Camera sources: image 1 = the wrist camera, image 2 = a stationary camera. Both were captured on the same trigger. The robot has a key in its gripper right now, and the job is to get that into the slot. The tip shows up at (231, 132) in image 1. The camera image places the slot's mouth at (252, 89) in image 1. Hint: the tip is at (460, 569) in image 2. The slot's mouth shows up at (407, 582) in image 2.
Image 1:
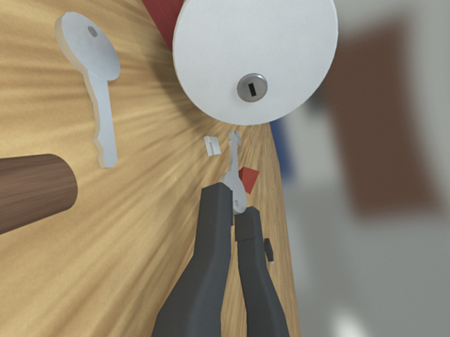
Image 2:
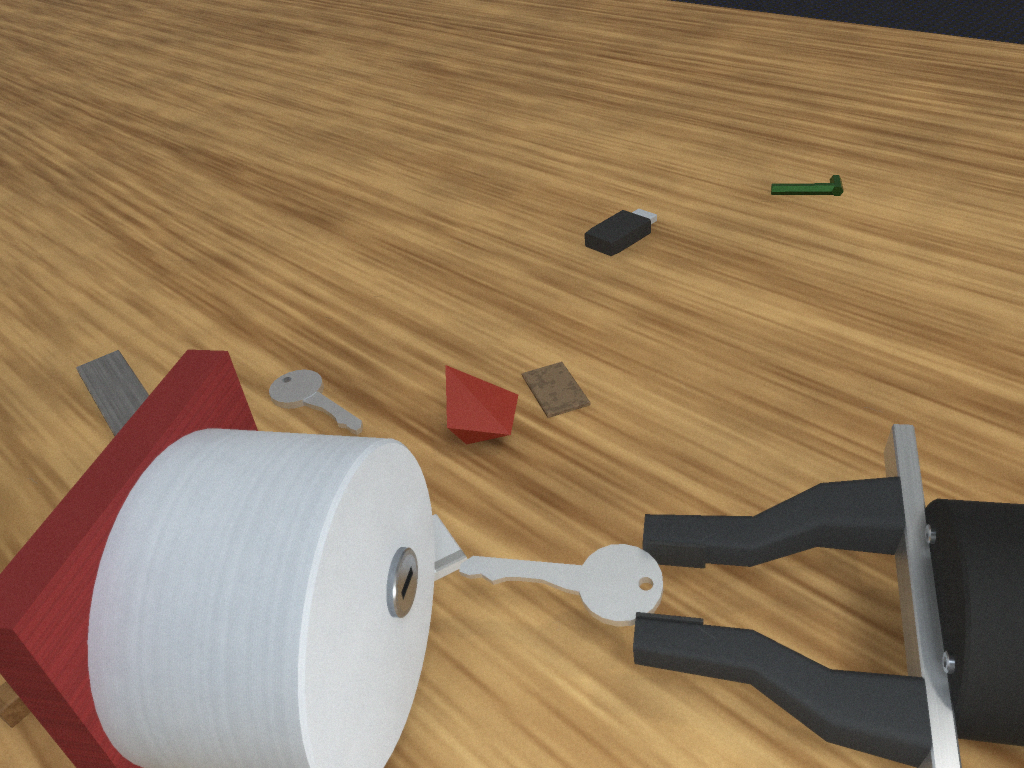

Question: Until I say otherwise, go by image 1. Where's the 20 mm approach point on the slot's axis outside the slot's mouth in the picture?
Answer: (255, 112)
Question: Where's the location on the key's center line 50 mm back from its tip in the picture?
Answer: (233, 200)
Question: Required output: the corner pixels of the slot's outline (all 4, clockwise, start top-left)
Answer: (247, 84), (252, 82), (256, 95), (251, 96)
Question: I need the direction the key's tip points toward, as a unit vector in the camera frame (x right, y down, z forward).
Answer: [0.00, -0.81, 0.58]
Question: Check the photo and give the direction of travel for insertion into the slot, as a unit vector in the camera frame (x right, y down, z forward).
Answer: [0.00, -0.81, 0.58]
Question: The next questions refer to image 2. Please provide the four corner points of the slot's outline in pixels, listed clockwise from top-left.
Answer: (411, 565), (413, 573), (403, 600), (400, 592)
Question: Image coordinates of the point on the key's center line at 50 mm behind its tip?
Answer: (637, 585)
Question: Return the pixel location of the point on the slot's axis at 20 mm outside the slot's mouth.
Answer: (483, 590)
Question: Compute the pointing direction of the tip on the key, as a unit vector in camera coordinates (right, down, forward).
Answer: [-0.97, -0.04, 0.22]
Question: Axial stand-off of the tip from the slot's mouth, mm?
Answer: 5.4 mm
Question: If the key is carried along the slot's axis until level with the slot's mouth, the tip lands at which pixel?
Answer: (442, 567)
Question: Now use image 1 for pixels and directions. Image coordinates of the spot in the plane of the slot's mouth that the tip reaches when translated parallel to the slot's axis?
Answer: (231, 126)
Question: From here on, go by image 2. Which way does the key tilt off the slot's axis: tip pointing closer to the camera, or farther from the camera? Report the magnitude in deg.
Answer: 0°
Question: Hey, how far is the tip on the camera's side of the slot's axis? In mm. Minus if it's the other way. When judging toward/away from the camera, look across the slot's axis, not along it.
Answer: -29.7
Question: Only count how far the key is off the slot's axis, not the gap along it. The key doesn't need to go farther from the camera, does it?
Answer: No, it doesn't.
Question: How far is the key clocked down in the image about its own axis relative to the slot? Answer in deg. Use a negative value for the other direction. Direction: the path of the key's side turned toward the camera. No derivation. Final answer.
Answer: 13
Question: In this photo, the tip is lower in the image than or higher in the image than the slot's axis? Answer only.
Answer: Higher
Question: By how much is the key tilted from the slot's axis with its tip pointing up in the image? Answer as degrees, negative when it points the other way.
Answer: 0
